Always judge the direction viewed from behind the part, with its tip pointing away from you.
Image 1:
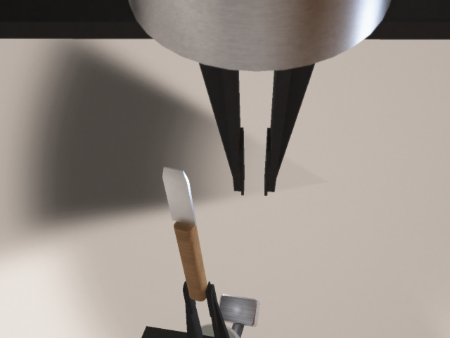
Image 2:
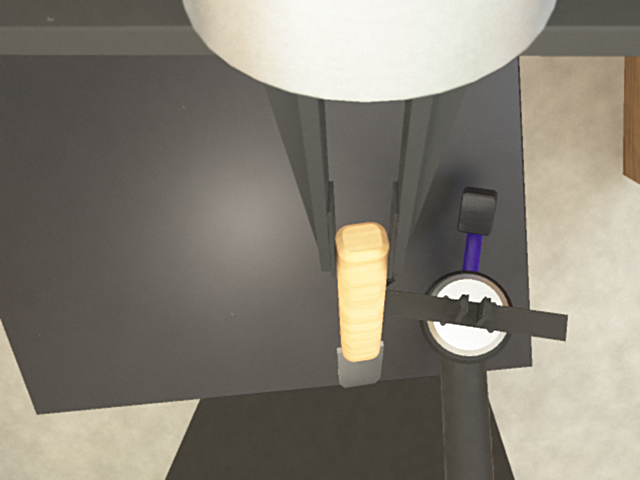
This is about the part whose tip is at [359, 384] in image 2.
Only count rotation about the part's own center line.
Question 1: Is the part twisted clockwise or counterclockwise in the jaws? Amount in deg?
10.9 degrees counterclockwise
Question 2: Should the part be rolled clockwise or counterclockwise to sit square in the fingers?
Clockwise
